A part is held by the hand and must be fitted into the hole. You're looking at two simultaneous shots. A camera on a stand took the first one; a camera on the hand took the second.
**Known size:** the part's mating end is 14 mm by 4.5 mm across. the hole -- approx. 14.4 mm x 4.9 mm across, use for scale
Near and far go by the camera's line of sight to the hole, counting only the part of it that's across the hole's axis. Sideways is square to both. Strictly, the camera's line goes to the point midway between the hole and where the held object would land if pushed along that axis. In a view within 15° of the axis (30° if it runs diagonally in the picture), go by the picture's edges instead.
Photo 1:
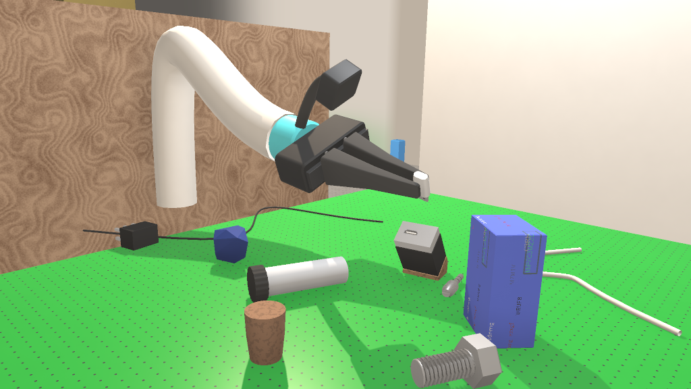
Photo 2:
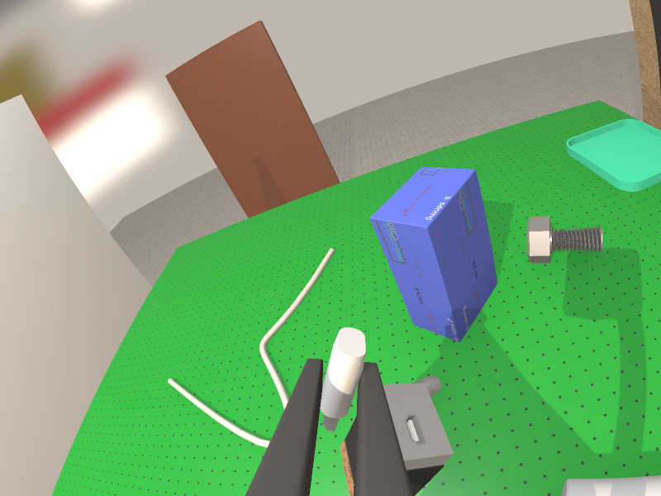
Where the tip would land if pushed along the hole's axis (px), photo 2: [323, 431]
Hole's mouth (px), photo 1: [411, 232]
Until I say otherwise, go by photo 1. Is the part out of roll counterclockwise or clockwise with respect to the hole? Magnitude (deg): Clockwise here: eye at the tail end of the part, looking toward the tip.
13 deg clockwise
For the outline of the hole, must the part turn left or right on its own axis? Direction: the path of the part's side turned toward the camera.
Right
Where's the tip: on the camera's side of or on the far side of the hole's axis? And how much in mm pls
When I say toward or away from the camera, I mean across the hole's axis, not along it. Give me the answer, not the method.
32.6 mm to the far side
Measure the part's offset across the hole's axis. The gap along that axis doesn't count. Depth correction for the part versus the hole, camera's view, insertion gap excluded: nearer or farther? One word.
nearer
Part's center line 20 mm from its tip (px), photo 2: [340, 379]
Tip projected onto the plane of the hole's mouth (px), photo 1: [424, 204]
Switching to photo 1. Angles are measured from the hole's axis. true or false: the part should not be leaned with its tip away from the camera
true
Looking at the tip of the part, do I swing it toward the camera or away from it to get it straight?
Toward
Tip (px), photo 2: [329, 417]
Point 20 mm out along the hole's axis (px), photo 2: [433, 401]
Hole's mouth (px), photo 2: [414, 429]
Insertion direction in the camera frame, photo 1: [0.29, 0.67, 0.68]
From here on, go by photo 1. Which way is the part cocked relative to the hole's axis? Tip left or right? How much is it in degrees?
6 deg left
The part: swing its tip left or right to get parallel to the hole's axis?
Right
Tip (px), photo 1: [423, 198]
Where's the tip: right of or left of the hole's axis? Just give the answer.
Right
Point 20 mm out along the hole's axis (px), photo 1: [407, 220]
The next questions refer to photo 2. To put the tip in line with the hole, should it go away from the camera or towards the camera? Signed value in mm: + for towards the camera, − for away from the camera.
-22.7
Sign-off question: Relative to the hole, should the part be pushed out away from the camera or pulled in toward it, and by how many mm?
Out away from the camera, 22.7 mm
